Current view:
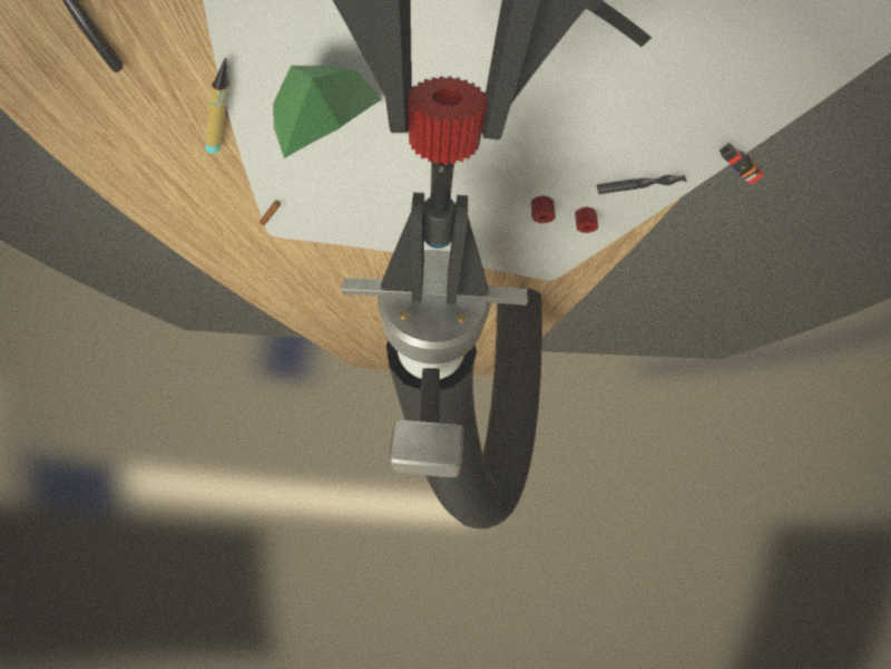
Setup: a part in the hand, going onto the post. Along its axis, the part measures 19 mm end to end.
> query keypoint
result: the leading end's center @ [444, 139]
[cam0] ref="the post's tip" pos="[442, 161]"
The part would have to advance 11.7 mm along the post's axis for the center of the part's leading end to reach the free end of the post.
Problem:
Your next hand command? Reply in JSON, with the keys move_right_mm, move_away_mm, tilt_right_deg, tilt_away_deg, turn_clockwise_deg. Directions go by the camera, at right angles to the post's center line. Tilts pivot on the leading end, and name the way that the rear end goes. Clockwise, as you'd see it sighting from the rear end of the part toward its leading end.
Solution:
{"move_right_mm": 0.0, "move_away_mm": 0.1, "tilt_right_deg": 0, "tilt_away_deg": 0, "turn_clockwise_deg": 0}
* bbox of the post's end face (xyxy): [435, 155, 450, 166]
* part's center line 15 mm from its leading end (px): [446, 106]
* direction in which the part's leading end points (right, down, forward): [-0.05, 0.23, 0.97]
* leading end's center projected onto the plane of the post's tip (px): [442, 161]
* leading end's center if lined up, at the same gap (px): [444, 139]
